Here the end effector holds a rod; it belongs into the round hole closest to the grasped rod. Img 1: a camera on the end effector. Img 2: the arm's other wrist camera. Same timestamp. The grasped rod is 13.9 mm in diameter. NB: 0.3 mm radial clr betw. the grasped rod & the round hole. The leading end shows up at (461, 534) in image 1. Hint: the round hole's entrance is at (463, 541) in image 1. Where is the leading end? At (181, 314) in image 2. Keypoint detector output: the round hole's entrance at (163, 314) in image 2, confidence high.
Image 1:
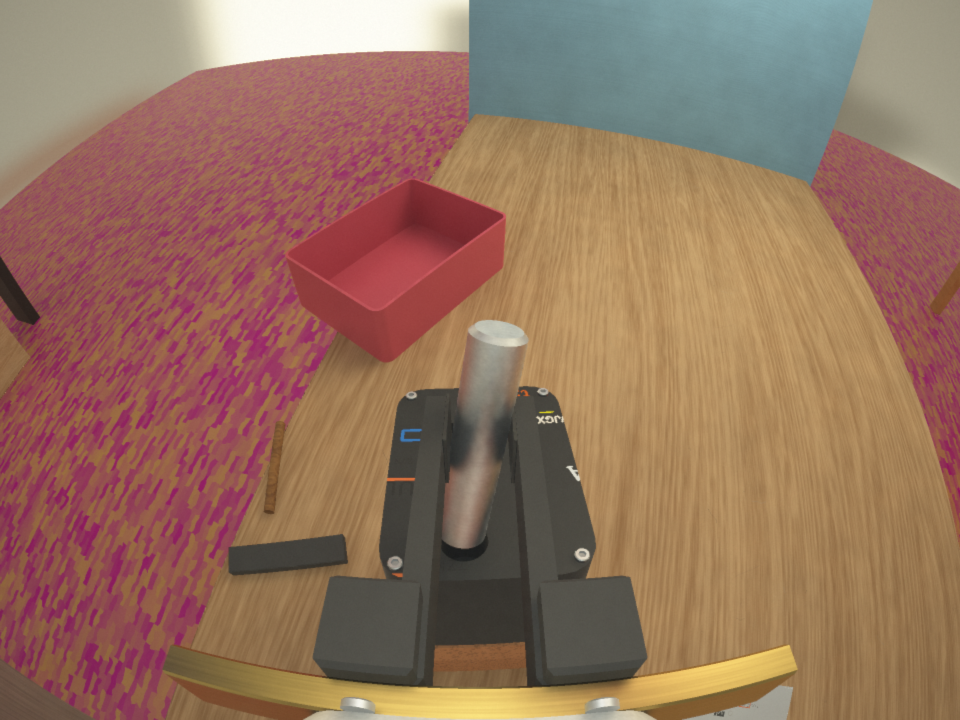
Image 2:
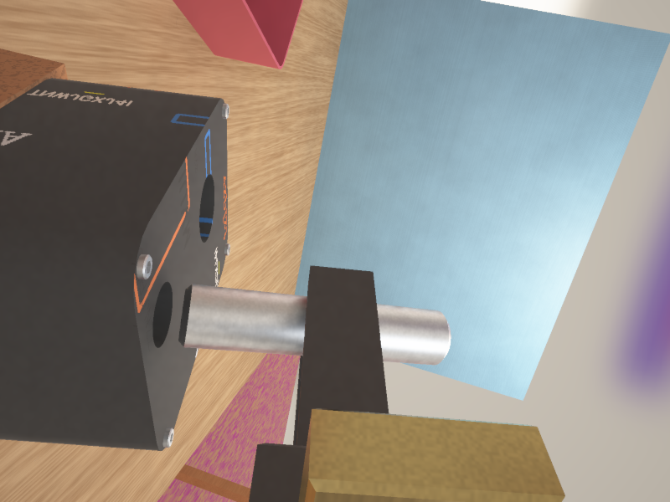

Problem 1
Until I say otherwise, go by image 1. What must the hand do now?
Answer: Swing the rod's tail end 10° left and 9° to the near side, pivoting on its leading end. Shift the rod 0.7 mm right. Then guide it straight in.
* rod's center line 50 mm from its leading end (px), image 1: (489, 382)
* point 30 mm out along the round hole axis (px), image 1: (461, 474)
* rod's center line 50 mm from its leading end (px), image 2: (390, 333)
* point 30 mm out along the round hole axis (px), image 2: (299, 326)
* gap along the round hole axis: 4.2 mm
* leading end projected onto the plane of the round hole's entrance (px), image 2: (162, 313)
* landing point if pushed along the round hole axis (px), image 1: (461, 542)
